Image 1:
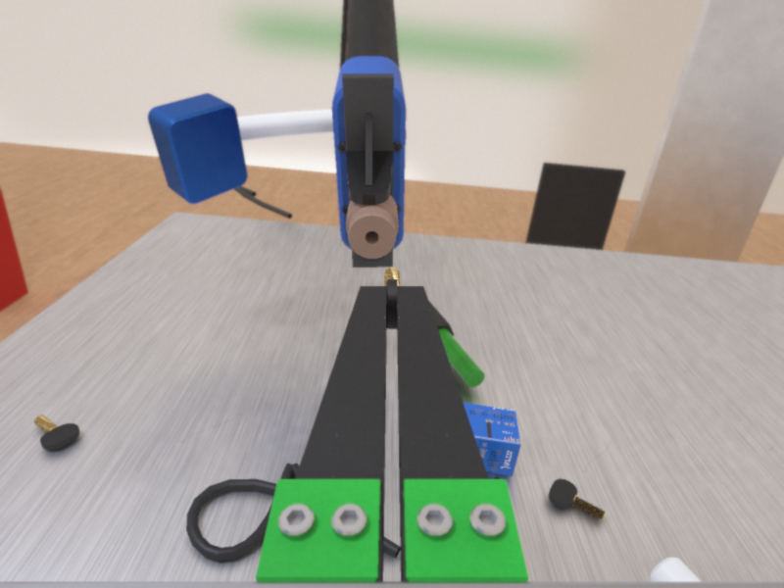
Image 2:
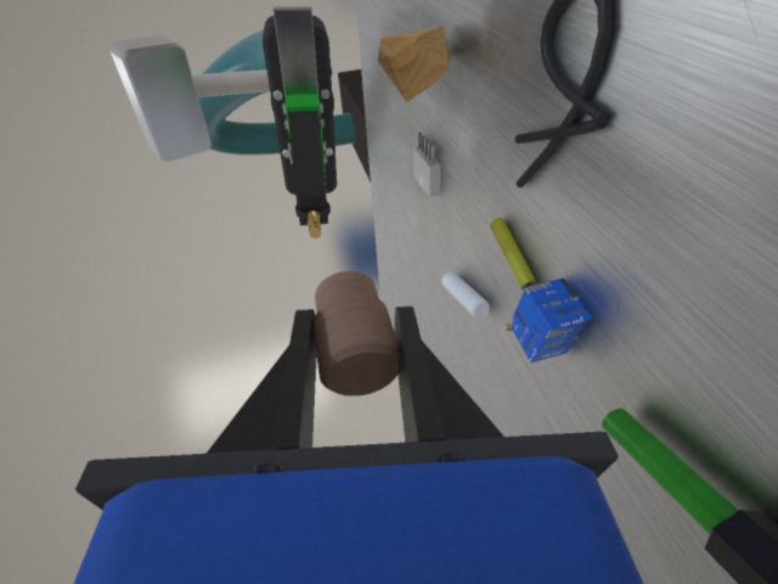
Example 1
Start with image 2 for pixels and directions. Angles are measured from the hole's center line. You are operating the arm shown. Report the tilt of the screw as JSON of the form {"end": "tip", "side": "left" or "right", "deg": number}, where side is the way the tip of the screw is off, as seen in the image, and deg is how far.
{"end": "tip", "side": "left", "deg": 2}
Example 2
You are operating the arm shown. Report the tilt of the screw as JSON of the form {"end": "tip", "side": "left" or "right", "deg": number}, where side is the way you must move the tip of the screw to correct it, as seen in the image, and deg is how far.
{"end": "tip", "side": "right", "deg": 2}
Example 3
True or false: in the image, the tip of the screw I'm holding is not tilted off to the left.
False
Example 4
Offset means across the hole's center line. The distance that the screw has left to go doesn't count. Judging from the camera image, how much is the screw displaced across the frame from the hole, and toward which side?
6.9 mm toward the left
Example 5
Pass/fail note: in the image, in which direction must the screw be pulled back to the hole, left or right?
Right
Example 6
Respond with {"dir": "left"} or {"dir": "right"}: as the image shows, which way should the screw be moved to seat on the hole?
{"dir": "right"}
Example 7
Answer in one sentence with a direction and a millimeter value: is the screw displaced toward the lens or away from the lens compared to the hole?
It is displaced 6.5 mm away from the lens.
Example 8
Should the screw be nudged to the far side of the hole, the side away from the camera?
No
